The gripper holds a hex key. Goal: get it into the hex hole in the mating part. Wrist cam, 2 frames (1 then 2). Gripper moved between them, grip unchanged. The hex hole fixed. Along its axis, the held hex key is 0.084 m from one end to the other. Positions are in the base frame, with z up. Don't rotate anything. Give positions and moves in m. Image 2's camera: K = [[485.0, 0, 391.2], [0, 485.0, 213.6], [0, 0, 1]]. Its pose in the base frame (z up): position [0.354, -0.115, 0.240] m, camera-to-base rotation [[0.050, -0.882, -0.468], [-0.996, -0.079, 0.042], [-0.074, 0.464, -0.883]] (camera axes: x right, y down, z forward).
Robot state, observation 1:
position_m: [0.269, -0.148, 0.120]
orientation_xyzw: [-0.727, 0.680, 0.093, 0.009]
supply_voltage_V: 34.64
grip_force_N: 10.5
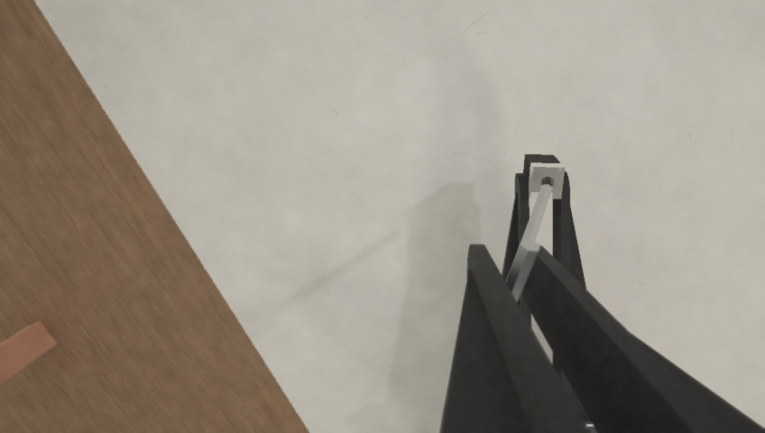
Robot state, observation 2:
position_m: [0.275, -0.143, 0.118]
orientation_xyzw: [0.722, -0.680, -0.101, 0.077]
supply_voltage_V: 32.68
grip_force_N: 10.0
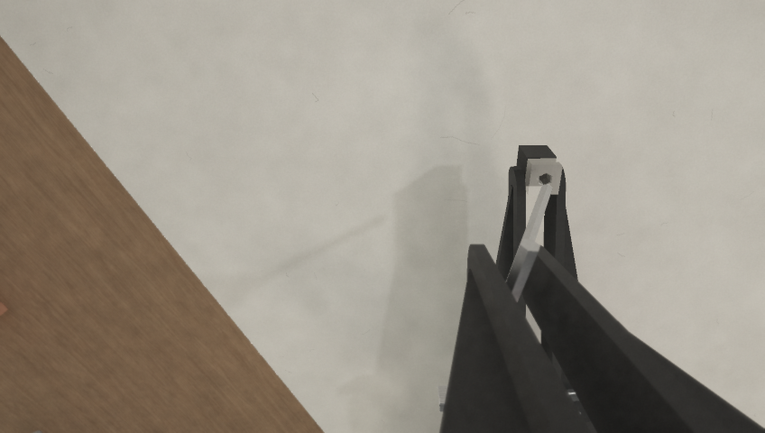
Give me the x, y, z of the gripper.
[0.275, -0.143, 0.118]
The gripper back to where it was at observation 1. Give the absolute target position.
[0.269, -0.148, 0.120]
